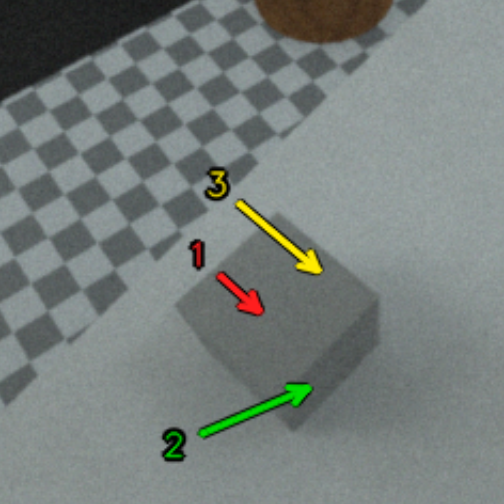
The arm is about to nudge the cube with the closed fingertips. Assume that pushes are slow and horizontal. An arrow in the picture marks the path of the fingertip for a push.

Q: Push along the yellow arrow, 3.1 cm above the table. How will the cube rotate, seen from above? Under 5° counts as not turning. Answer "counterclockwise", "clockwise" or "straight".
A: clockwise
